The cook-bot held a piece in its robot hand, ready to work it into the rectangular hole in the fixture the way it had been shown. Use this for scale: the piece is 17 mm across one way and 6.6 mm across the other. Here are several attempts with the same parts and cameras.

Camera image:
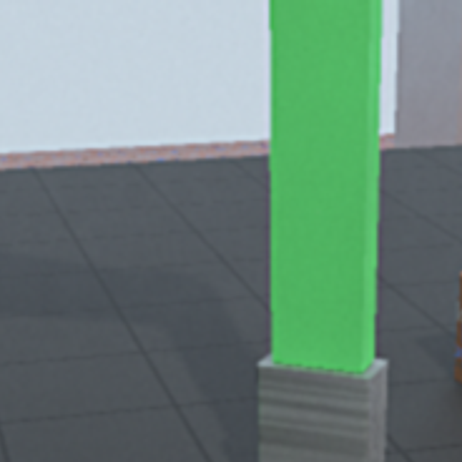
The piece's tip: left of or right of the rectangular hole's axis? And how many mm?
0.0 mm
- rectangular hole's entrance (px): (322, 362)
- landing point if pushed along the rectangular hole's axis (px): (322, 362)

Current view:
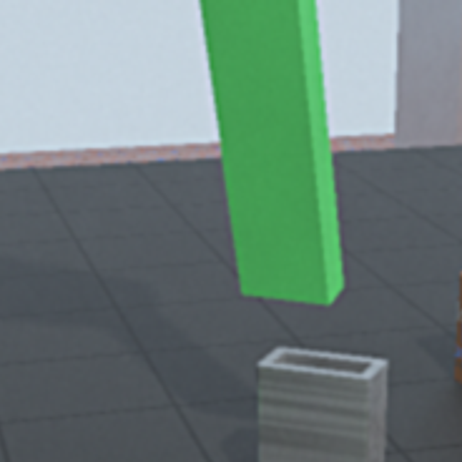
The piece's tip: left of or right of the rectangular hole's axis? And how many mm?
left, 5.5 mm
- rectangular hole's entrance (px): (322, 362)
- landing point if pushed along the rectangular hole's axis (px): (292, 354)

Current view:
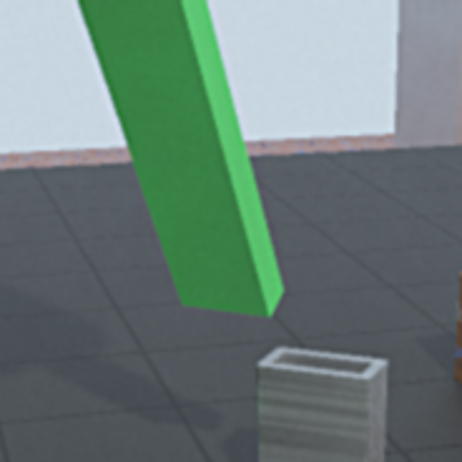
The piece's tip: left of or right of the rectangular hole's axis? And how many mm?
left, 16.0 mm
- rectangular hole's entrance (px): (322, 362)
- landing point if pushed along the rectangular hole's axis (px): (233, 362)

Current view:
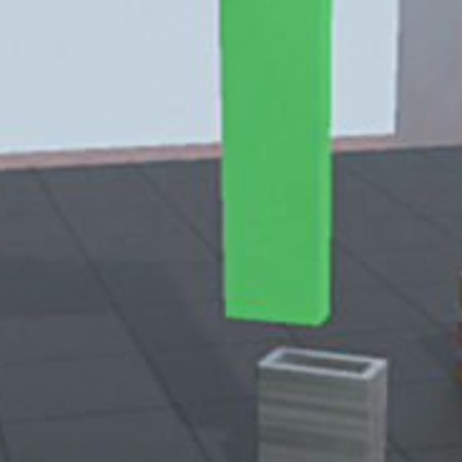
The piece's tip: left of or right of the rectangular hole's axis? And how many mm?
left, 8.1 mm
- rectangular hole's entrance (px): (322, 362)
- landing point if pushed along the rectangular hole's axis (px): (277, 363)

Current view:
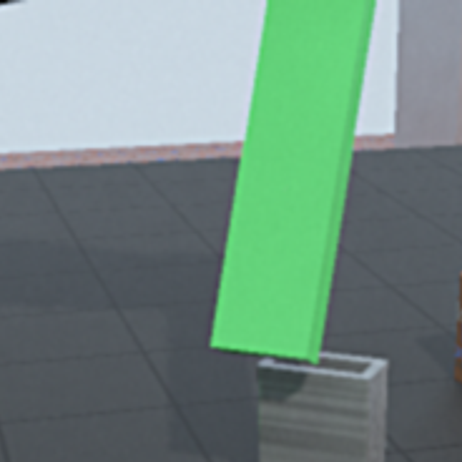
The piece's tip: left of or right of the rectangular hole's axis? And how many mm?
left, 10.2 mm
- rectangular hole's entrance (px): (322, 362)
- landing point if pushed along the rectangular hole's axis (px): (264, 387)

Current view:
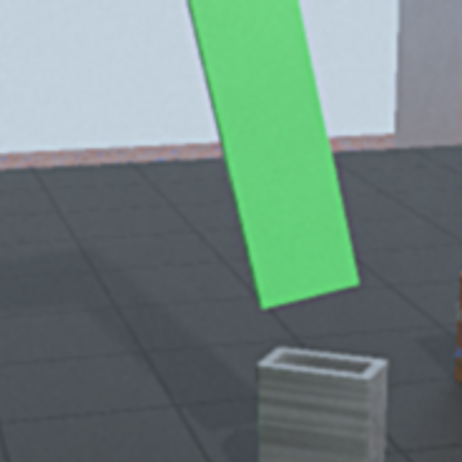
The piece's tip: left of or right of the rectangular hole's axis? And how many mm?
left, 2.7 mm
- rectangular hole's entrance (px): (322, 362)
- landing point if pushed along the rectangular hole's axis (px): (307, 370)
